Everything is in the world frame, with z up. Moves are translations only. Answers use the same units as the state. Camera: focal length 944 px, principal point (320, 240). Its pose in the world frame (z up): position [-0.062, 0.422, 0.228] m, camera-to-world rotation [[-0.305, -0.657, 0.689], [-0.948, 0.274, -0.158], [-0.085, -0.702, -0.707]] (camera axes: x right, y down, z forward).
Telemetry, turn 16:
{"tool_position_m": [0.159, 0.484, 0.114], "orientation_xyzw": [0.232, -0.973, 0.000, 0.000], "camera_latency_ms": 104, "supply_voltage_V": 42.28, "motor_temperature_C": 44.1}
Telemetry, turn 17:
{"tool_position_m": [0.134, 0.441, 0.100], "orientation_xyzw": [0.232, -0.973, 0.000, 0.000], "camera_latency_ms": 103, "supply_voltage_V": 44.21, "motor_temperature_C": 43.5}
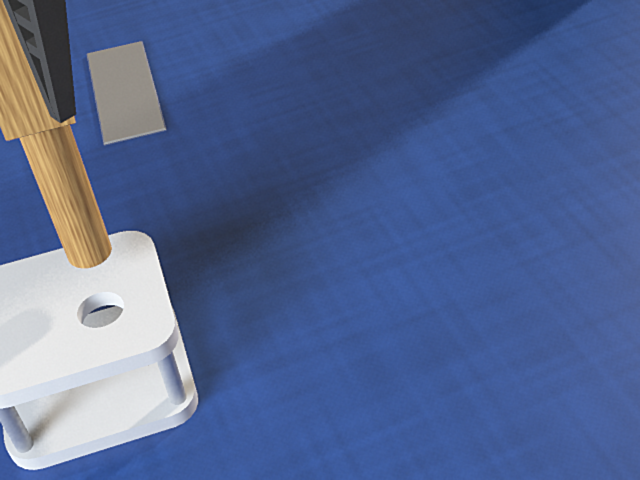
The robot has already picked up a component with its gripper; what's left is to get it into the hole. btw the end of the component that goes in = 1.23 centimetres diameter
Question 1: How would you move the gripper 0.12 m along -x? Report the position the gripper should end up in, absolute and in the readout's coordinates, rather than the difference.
[0.014, 0.441, 0.100]
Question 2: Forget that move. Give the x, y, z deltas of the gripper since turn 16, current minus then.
[-0.025, -0.043, -0.014]
